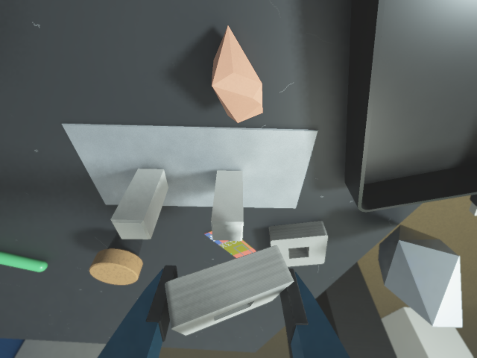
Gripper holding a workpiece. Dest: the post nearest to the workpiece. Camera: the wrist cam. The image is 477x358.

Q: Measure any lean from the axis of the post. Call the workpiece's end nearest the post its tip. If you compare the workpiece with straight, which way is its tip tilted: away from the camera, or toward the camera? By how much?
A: Toward the camera, 12 degrees

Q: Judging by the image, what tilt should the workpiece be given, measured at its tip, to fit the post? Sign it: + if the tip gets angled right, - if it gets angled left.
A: 20°

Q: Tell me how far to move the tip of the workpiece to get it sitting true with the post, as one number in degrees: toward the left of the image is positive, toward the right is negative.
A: -20°

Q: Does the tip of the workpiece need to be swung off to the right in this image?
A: Yes.
